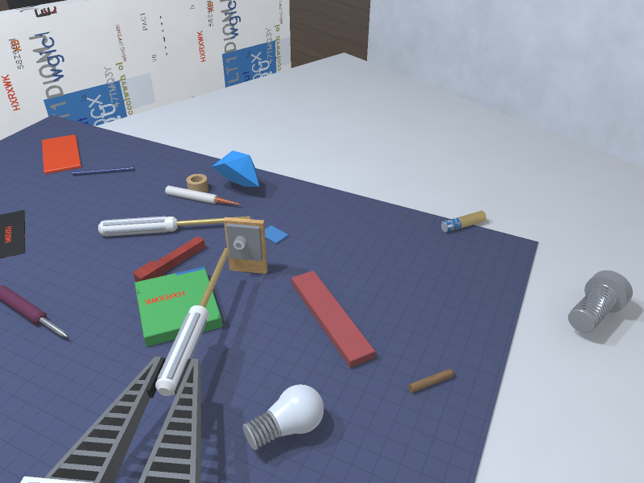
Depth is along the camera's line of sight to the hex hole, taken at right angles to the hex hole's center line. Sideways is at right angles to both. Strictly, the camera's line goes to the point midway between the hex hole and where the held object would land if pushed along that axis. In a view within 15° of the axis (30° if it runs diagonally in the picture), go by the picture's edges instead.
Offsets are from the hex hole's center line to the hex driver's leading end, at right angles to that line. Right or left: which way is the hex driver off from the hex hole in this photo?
It's off to the left.
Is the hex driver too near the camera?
No
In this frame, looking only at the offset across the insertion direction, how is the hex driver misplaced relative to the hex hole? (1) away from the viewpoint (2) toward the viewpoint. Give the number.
1
